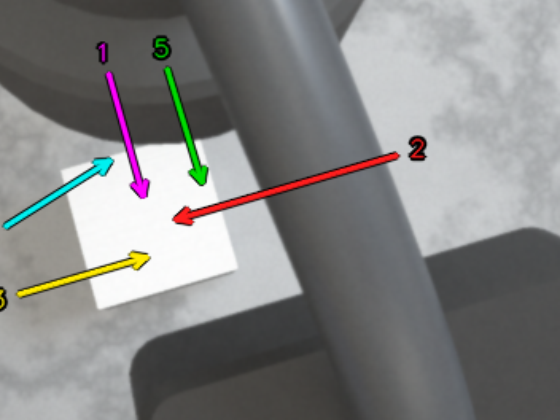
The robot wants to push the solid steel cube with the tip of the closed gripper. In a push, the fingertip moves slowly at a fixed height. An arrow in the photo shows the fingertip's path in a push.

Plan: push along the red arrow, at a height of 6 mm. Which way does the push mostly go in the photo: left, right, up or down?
left

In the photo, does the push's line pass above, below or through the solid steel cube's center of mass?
Through it

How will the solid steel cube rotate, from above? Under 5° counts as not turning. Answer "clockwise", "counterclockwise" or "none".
none
